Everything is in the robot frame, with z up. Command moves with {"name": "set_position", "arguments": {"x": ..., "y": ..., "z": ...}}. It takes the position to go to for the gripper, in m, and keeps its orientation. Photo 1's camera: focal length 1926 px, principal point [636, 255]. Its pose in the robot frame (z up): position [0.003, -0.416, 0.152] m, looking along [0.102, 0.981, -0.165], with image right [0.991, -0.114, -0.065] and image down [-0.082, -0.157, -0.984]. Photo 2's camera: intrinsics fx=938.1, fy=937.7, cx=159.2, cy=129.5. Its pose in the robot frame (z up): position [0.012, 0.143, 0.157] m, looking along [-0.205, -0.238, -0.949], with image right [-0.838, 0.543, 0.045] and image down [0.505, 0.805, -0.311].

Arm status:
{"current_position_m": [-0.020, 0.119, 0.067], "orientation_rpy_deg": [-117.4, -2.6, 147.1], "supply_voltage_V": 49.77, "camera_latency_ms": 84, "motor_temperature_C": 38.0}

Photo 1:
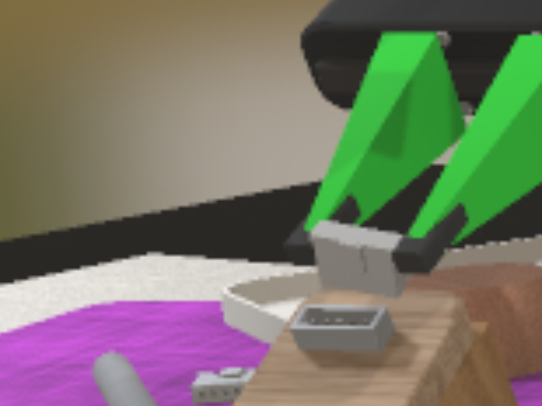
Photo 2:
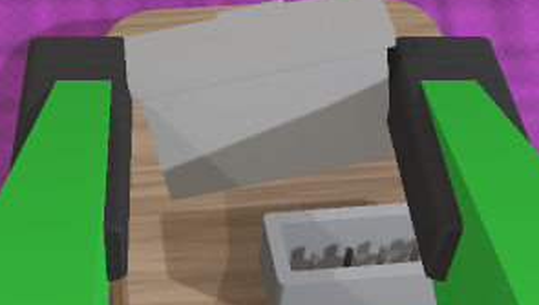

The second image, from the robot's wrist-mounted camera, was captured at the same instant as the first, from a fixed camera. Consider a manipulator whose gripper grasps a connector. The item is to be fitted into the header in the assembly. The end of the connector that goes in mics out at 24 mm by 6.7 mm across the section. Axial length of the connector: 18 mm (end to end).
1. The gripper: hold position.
{"name": "set_position", "arguments": {"x": -0.020, "y": 0.119, "z": 0.067}}
